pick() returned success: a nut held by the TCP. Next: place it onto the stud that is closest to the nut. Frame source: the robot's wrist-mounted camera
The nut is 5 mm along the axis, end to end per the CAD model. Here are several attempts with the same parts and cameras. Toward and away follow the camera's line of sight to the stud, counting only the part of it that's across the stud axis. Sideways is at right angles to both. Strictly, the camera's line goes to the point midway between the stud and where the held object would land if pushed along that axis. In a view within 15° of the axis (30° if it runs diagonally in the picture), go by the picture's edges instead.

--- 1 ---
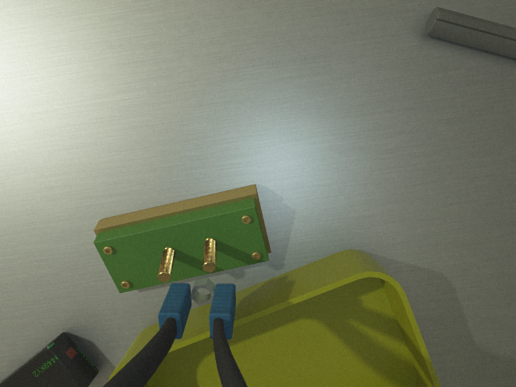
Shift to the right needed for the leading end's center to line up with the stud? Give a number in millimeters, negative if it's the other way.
1.4
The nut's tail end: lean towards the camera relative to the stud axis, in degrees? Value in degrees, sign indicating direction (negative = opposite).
8
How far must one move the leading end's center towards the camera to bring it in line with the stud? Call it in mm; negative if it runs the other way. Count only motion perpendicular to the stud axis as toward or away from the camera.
3.6
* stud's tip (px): (209, 267)
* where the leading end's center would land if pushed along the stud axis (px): (205, 273)

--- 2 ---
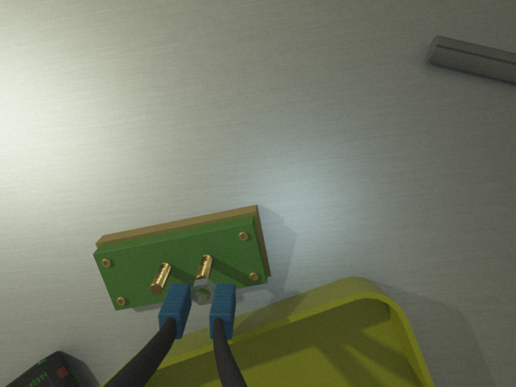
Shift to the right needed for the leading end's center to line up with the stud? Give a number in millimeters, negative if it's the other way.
-2.0
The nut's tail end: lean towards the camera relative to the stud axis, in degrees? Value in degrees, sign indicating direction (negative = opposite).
0
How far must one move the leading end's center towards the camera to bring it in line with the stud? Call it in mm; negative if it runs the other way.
0.7
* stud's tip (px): (201, 281)
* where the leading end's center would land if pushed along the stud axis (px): (205, 283)

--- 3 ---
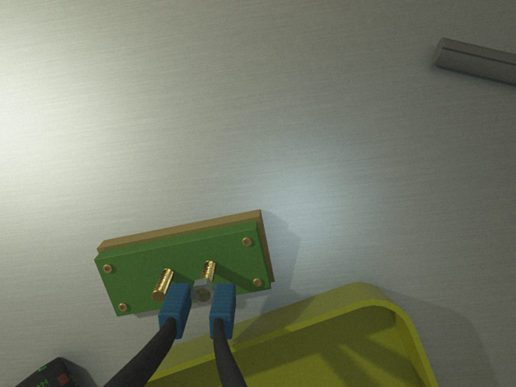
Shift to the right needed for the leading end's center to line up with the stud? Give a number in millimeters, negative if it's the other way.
0.0
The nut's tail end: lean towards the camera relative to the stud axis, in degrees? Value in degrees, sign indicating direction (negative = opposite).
0
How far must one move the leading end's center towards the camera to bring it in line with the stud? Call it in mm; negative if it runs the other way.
0.0
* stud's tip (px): (204, 287)
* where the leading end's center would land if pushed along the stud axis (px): (204, 287)

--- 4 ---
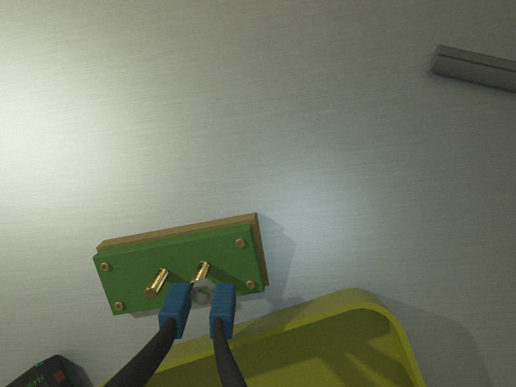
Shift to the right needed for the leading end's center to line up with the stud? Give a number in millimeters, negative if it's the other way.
-3.6
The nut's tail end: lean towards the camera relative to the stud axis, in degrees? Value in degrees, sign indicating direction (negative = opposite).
-6
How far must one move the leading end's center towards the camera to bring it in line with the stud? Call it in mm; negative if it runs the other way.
-2.3
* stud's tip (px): (195, 286)
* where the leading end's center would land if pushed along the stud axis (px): (205, 285)

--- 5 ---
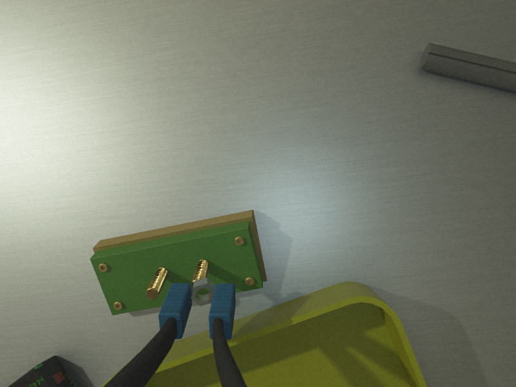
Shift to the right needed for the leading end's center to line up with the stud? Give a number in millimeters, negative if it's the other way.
-2.8
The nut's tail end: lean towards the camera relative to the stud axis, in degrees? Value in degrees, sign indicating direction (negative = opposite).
4
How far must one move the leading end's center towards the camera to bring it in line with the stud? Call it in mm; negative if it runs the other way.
-2.1
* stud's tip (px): (197, 285)
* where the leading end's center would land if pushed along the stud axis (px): (204, 283)

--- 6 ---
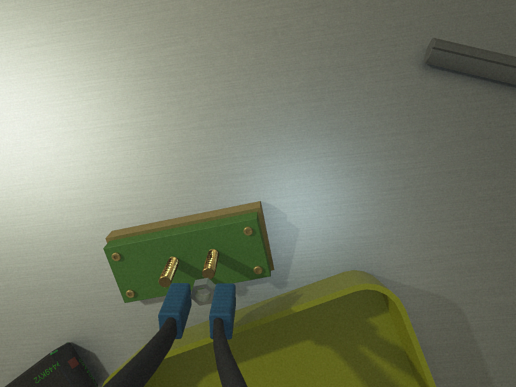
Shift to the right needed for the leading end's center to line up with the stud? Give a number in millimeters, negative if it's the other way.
0.0
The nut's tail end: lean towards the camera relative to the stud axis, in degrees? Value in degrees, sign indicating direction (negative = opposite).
0
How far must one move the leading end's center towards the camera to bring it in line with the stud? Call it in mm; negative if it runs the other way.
0.2
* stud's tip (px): (208, 273)
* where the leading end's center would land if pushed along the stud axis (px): (208, 274)
